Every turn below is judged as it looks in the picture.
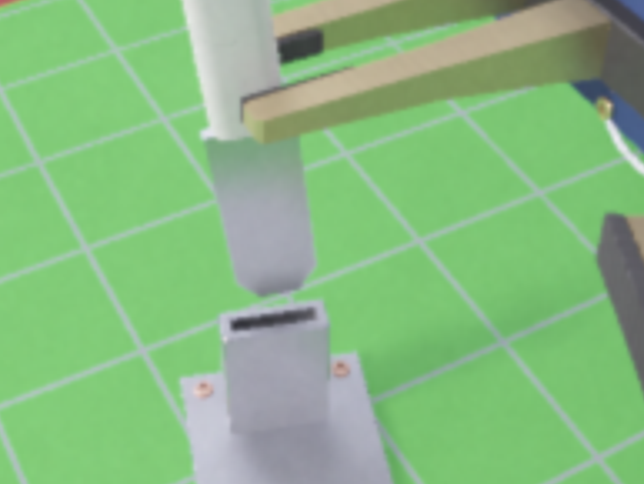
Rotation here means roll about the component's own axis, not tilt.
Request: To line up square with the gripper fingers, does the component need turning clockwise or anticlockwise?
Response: anticlockwise
